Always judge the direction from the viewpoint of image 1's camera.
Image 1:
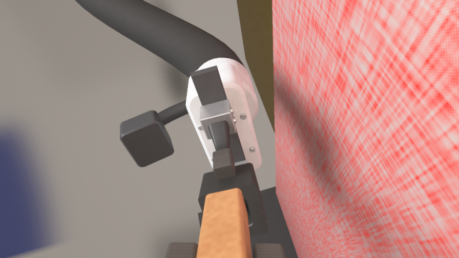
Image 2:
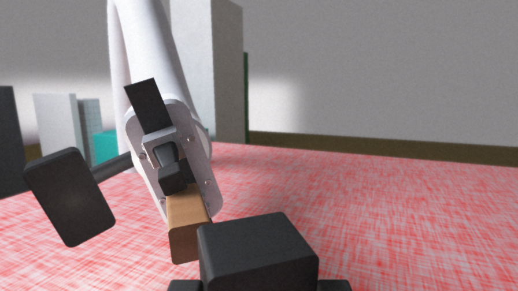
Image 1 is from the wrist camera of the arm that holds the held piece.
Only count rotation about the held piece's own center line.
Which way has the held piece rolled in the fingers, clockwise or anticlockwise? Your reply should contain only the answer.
anticlockwise

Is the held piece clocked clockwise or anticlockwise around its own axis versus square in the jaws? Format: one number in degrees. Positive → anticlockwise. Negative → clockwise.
15

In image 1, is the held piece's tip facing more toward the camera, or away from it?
away

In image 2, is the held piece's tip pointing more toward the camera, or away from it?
toward
